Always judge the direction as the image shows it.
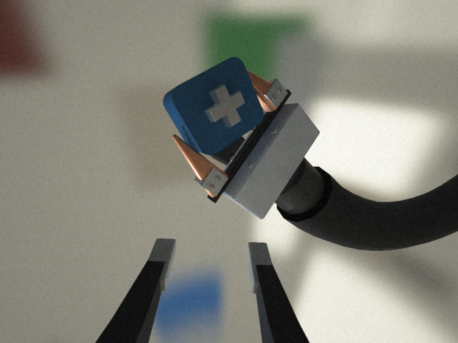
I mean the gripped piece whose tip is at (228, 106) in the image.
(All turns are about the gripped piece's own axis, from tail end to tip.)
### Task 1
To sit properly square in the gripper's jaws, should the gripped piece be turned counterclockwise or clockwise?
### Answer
counterclockwise
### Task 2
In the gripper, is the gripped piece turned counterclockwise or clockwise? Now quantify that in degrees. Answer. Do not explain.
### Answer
clockwise, 21.4 degrees
